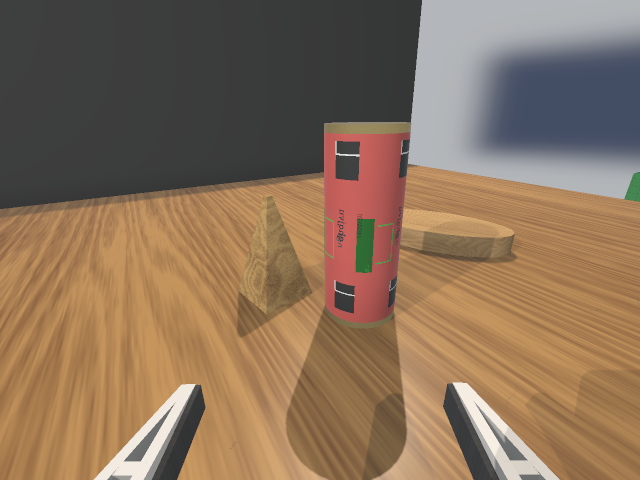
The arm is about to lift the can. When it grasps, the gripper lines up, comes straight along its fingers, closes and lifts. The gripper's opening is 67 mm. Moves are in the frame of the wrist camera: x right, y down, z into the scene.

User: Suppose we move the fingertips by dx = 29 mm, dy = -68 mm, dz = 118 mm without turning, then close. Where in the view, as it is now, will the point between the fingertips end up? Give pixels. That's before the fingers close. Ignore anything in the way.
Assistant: (365, 202)

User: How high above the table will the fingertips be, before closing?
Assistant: 85 mm

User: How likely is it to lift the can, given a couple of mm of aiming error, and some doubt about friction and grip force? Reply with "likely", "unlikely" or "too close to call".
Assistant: likely
